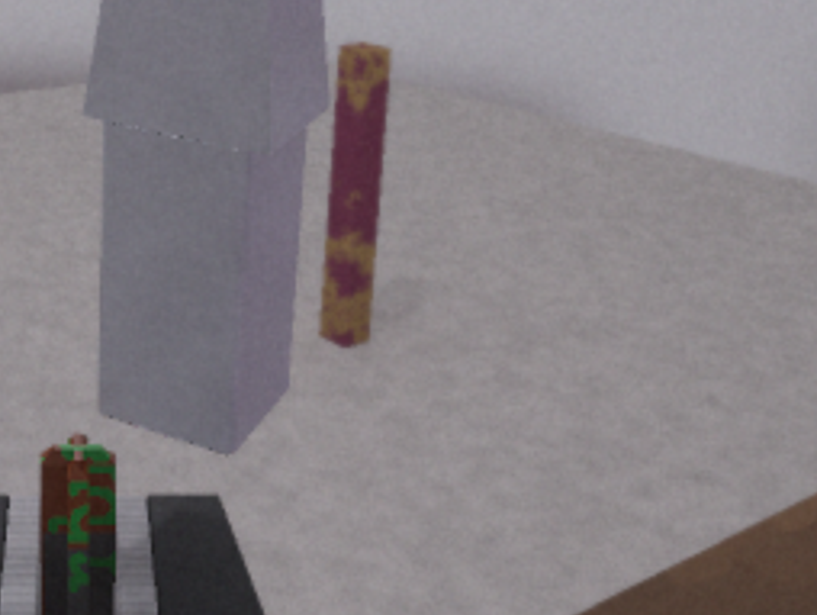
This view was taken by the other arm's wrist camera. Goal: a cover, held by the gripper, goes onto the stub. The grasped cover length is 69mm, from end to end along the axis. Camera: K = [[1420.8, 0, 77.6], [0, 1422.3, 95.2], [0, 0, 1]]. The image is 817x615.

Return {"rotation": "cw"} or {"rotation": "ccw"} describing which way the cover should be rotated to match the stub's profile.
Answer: {"rotation": "ccw"}
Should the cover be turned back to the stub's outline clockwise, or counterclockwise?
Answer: counterclockwise
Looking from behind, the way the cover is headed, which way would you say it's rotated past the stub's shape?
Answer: Clockwise.
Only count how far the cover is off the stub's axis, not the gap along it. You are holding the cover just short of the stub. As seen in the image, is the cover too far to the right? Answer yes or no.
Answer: Yes
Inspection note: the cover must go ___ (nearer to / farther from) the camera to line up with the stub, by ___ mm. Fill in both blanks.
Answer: Nearer to, 5.8 mm
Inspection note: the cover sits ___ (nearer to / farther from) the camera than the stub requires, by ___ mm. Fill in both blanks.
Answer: Farther from, 5.8 mm
